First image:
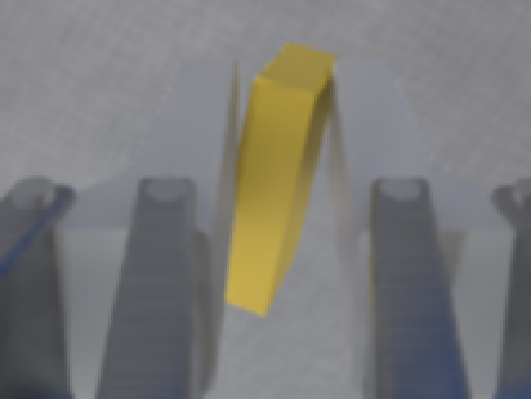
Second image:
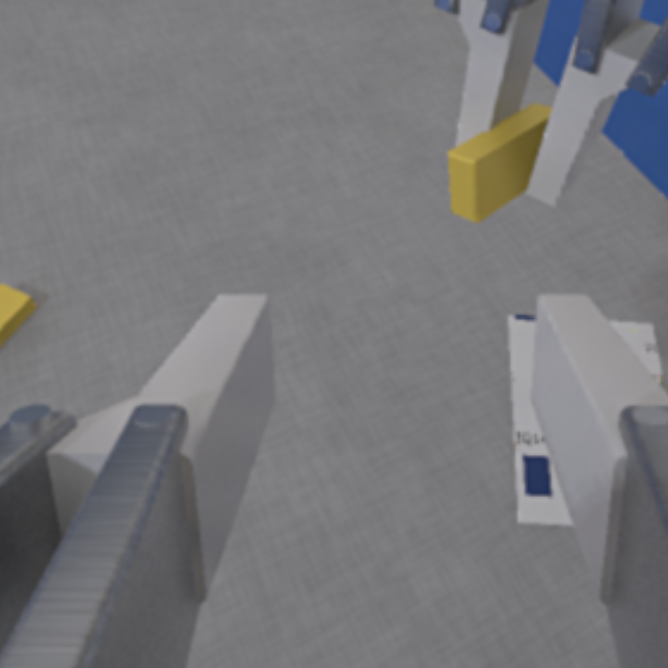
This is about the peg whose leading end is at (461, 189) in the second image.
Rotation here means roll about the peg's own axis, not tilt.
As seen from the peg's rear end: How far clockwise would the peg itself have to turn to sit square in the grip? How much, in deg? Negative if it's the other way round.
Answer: -16
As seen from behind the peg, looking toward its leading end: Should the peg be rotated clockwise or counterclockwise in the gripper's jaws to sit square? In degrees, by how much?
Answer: 16° counterclockwise
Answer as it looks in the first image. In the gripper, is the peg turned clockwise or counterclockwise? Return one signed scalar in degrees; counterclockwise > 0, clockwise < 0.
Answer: -16
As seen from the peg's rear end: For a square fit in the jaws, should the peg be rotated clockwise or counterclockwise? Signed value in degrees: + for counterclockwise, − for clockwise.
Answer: 16
